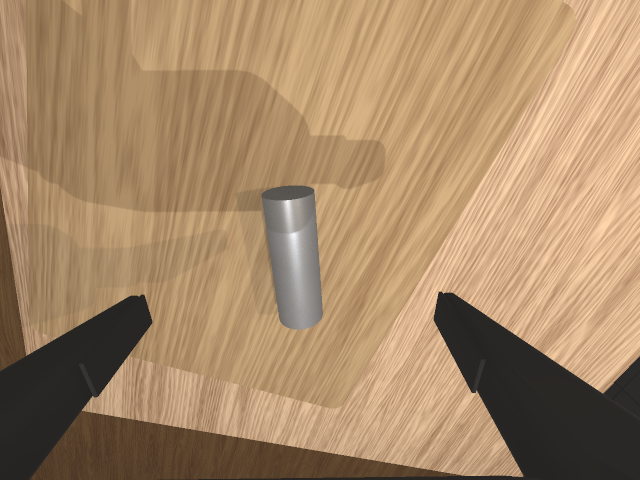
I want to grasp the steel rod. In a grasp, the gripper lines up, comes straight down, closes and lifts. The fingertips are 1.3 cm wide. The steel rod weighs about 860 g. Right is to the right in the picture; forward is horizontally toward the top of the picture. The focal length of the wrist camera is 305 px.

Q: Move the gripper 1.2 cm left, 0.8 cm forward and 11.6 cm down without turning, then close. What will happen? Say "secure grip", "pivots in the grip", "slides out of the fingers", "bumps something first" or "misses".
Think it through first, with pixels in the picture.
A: Open fingertips: (211, 197) and (363, 196)
Their height above the table: 1.5 cm
Way in: clear.
The fingers overlap it by 2.2 cm from their tips.
Width at the pads: 3.7 cm
Once gripped, the pads press on it head-on.
Weight: about 860 g
Center of mass: (295, 259), 5.0 cm horizontally from the middle of where it's gripped
That's more twist than the pads can resist.
Answer: pivots in the grip

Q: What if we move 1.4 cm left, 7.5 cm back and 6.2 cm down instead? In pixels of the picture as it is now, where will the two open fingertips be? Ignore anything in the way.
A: (201, 342) and (363, 340)

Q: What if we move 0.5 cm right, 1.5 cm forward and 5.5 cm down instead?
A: (205, 219) and (412, 217)
